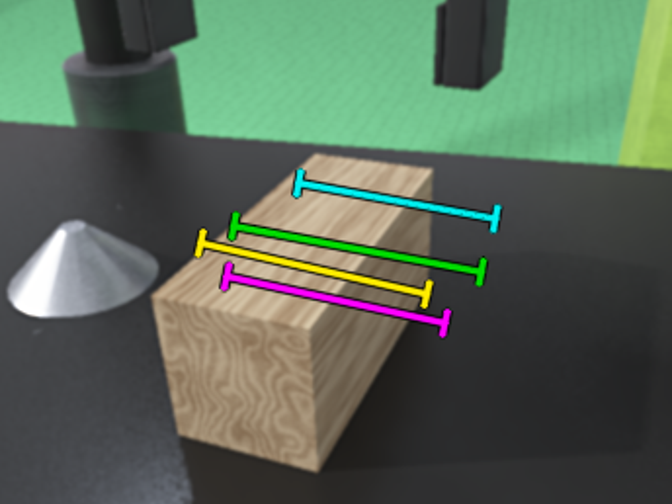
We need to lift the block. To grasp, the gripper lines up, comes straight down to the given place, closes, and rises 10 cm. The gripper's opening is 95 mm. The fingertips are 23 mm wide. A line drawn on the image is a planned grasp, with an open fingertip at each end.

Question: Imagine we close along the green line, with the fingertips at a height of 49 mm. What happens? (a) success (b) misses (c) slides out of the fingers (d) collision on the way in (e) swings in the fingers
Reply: a
